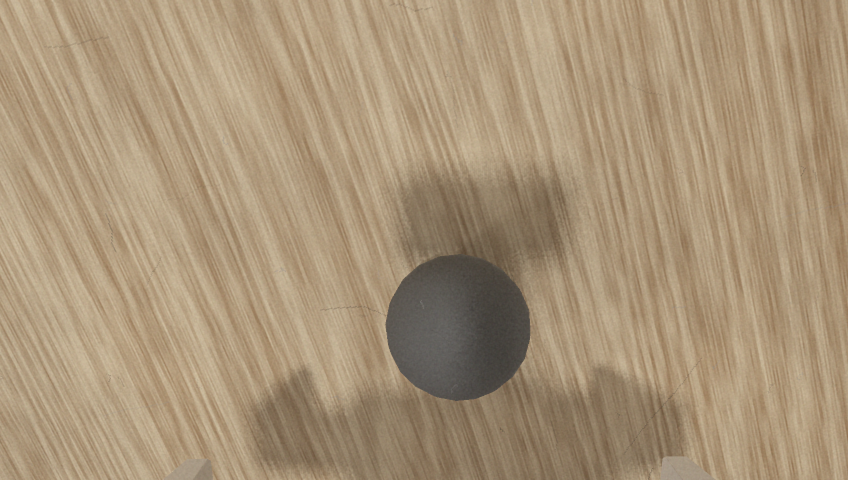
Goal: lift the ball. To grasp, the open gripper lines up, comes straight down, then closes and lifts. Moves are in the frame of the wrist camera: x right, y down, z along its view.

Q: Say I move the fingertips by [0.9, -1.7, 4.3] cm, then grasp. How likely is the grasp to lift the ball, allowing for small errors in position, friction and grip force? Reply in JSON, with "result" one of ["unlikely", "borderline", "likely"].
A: {"result": "borderline"}

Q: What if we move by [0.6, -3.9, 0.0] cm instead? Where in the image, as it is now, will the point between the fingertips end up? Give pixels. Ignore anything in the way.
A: [467, 275]

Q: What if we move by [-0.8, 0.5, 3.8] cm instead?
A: [403, 435]

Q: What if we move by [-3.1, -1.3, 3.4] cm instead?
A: [308, 368]
